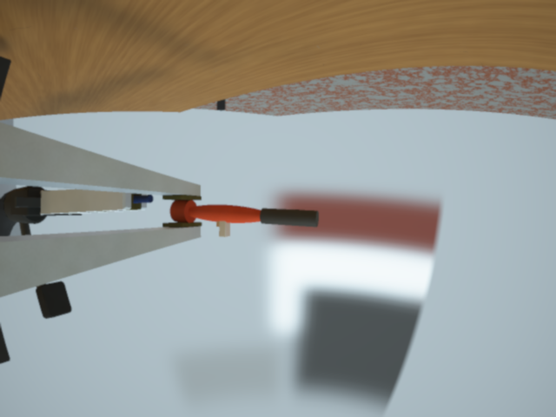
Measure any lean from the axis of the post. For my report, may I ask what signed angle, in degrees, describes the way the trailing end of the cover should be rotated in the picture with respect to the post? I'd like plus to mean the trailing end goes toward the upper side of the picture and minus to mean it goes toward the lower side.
+3°
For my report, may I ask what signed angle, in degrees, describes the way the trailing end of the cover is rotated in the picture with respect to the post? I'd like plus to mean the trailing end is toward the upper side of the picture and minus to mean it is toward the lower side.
-3°
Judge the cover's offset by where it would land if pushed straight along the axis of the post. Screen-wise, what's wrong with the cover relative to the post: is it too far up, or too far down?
It's too far down on the screen.
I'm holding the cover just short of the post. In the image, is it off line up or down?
down
